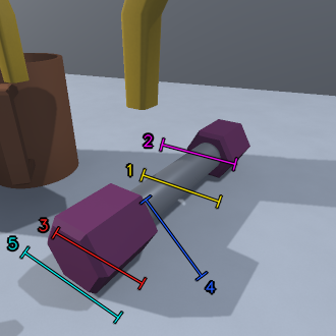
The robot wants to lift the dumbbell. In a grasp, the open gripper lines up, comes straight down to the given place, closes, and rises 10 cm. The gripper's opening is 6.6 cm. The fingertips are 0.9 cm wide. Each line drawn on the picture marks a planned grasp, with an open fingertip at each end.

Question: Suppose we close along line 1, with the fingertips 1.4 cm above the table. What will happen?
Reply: It's held firmly, and lifts cleanly.
